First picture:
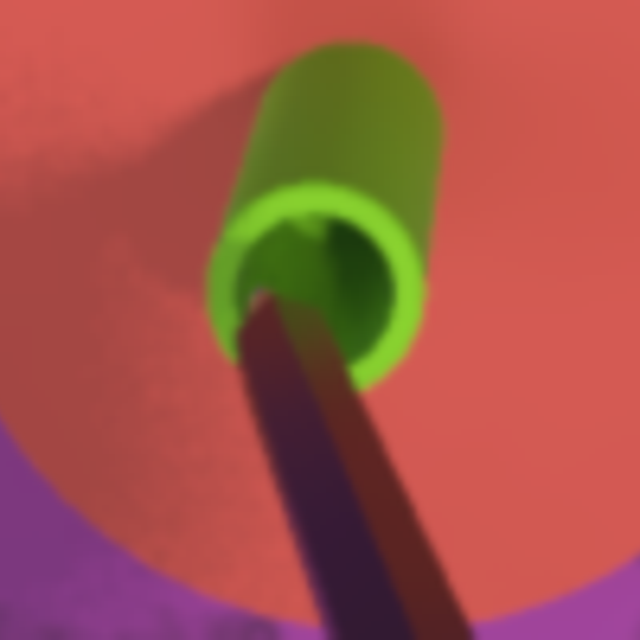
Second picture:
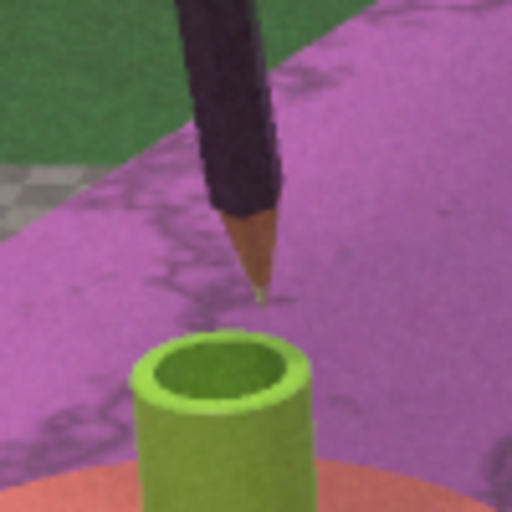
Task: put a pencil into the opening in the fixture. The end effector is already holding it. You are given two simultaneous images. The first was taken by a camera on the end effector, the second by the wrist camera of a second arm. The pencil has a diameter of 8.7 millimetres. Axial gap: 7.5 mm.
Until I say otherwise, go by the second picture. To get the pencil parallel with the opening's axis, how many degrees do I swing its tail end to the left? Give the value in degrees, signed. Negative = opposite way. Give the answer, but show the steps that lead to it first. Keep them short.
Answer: Leading end at [264, 306]
30 mm back along its center line: [230, 93]
If it were straight, that would be at [249, 54]
The difference has a component of 21.4 px to the left
At about 9.44 px/mm, that's 21.4 / 9.44 = 2.3 mm
Its tail end leans asin(2.3 / 30) = 4° that way, so its leading end points to the right
Final answer: -4
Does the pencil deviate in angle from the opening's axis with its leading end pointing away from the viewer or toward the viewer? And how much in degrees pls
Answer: 15° away
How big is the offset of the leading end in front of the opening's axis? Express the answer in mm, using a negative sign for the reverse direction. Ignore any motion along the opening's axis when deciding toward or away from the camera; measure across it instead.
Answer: -0.1
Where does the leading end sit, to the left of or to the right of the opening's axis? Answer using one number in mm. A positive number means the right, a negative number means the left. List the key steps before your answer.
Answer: Leading end at [264, 306], opening at [220, 369]
Gap along the axis ≈ 7.5 mm
Pushed straight in, it lands at [268, 366]
Its miss has a component of 48.0 px to the right
Scale that way ≈ 8.9 px/mm
Offset = 48.0 / 8.9 = 5.4 mm
Final answer: 5.4
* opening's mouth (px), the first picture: [315, 293]
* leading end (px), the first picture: [259, 294]
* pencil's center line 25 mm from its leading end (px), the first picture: [292, 377]
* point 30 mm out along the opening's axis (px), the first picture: [279, 458]
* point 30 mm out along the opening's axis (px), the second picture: [203, 122]
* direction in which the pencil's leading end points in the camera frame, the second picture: [0.14, 0.76, 0.64]
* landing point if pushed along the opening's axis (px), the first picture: [269, 258]
